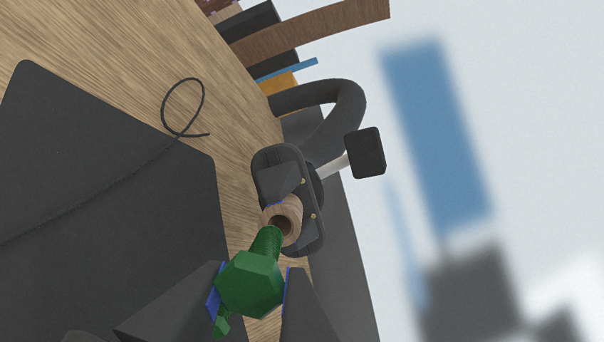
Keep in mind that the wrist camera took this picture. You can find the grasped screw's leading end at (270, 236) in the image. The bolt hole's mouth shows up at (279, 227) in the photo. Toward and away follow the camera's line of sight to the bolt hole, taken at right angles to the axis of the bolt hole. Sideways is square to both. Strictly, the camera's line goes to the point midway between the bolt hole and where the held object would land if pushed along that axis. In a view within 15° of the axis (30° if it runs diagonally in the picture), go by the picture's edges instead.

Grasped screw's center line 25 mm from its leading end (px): (263, 254)
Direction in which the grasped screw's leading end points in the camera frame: [0.03, -0.11, 0.99]
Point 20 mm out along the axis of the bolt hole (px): (275, 237)
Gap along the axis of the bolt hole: 20.4 mm
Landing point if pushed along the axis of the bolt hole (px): (275, 225)
